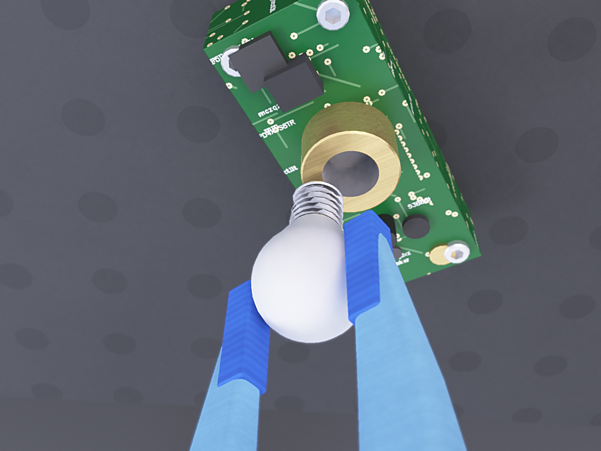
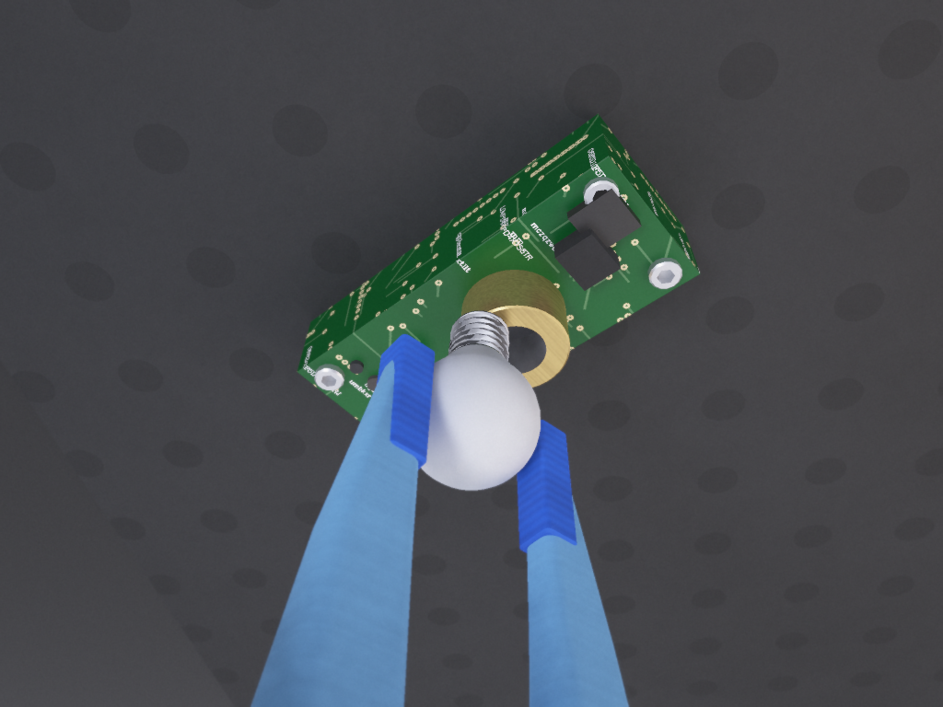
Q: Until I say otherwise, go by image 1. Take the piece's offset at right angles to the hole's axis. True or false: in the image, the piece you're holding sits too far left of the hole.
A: True

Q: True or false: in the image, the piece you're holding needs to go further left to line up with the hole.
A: False

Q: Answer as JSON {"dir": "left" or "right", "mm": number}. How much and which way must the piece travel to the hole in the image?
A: {"dir": "right", "mm": 7.6}

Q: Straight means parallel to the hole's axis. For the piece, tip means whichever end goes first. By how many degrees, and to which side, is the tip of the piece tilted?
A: 4° to the right

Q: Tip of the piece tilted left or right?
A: Right

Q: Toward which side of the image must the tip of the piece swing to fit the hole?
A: Left

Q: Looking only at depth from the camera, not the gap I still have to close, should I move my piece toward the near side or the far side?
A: Toward the near side.

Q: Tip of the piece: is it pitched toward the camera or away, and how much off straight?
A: Toward, 2°
